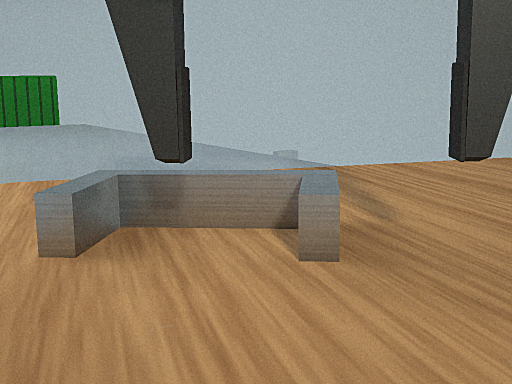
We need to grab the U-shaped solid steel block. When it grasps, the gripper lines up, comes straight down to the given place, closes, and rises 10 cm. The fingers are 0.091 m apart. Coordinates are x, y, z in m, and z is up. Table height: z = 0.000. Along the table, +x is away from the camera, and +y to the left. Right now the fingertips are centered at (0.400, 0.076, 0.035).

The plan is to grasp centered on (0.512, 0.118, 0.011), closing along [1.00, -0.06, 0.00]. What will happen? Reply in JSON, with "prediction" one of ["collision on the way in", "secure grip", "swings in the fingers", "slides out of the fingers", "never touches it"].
{"prediction": "collision on the way in"}
